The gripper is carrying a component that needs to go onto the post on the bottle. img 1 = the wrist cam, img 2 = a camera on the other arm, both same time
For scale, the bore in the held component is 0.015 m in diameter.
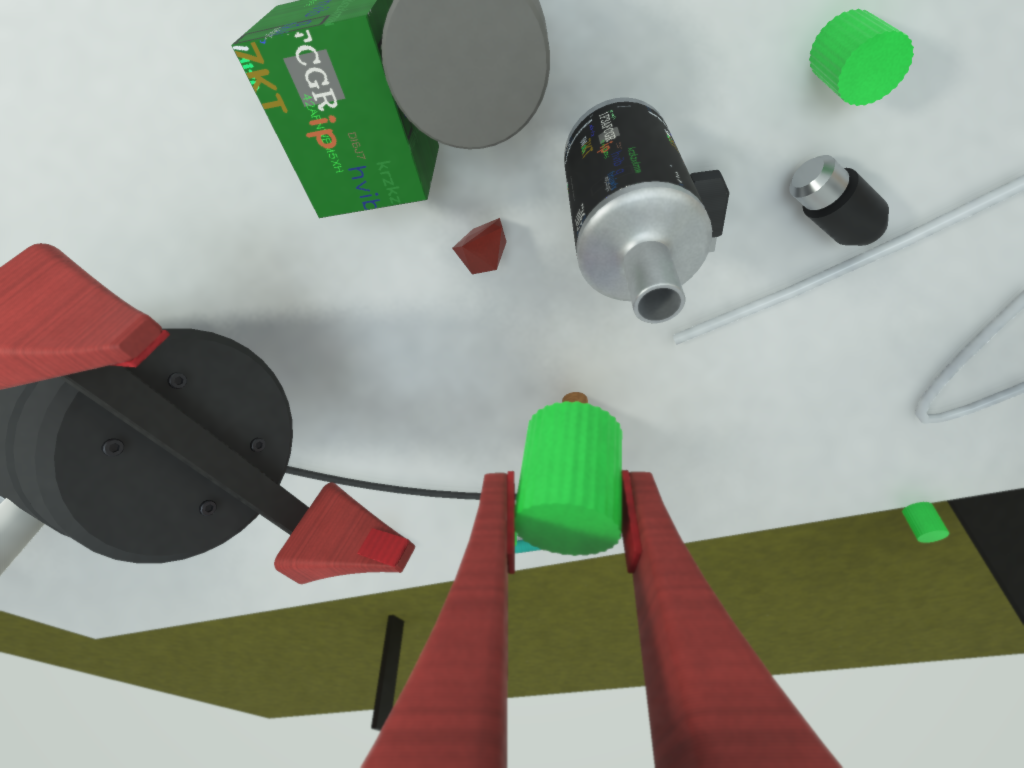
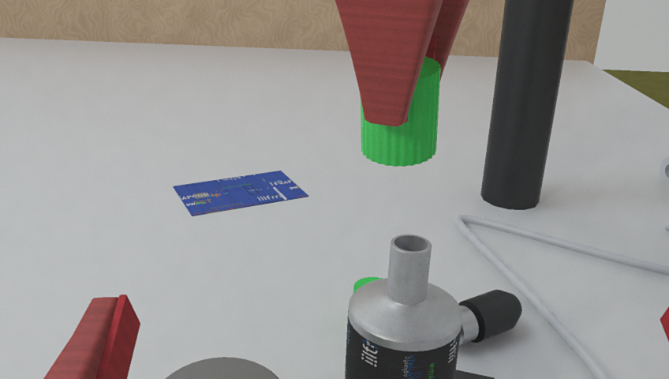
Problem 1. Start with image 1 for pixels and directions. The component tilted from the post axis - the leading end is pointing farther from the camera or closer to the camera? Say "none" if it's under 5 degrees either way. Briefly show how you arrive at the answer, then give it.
Leading end at (574, 432)
20 mm back along its center line: (567, 517)
If it were straight, that would be at (582, 518)
The difference has a component of 2.7 px closer to the camera
At about 2.66 px/mm, that's 2.7 / 2.66 = 1.0 mm
Its rear end leans asin(1.0 / 20) = 3° that way, so its leading end points farther from the camera
Answer: none

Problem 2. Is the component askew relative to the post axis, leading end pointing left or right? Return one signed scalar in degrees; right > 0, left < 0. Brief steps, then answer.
Leading end at (574, 432)
20 mm back along its center line: (567, 517)
If it were straight, that would be at (582, 518)
The difference has a component of 14.5 px left
At about 5.34 px/mm, that's 14.5 / 5.34 = 2.7 mm
Its rear end leans asin(2.7 / 20) = 8° that way, so its leading end points right
Answer: +8
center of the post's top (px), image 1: (659, 304)
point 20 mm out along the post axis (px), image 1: (674, 359)
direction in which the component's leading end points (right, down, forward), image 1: [0.15, -0.73, 0.67]
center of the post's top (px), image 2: (411, 243)
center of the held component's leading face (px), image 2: (398, 148)
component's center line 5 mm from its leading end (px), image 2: (398, 131)
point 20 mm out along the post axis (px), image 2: (416, 186)
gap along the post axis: 40.5 mm
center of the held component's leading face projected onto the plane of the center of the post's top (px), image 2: (388, 280)
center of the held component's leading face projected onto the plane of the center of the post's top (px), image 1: (562, 307)
